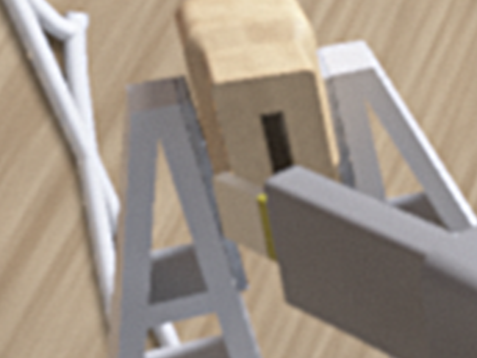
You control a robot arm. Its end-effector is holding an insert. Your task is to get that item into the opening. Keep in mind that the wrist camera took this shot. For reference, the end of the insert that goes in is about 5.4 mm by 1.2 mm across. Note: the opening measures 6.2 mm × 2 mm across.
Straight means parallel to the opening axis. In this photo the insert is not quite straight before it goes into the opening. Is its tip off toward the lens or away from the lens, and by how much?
Toward the lens, 10°

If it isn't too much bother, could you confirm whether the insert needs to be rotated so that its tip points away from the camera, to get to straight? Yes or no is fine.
Yes

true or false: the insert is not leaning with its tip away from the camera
true

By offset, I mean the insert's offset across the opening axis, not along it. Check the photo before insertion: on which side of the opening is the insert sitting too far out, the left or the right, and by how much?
The left, 5.6 mm

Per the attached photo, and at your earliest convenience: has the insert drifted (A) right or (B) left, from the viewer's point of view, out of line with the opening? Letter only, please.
B

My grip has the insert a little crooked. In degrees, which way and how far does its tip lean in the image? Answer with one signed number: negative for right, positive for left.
31°
